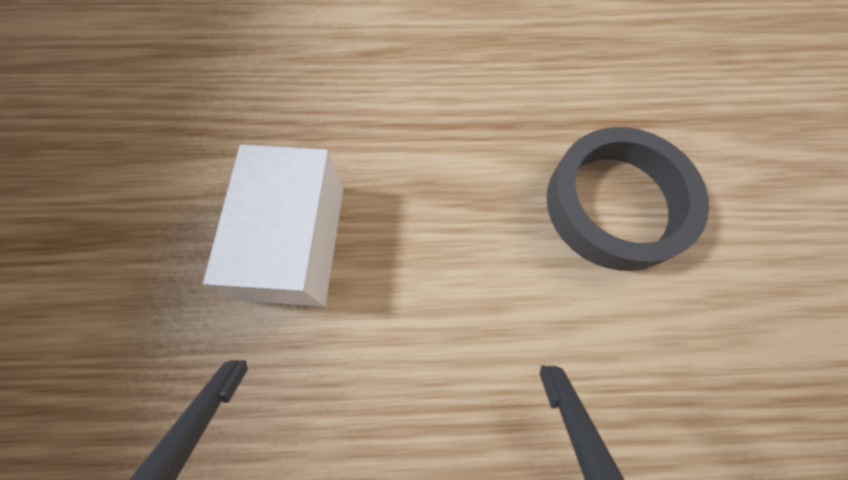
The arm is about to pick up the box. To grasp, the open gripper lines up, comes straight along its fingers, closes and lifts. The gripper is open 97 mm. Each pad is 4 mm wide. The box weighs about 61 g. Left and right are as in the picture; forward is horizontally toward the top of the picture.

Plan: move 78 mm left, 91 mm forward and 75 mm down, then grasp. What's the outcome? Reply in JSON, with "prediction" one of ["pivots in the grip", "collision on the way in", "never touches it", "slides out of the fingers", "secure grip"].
{"prediction": "secure grip"}

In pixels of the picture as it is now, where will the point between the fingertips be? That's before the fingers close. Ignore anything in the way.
(276, 209)

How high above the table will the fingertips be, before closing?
46 mm
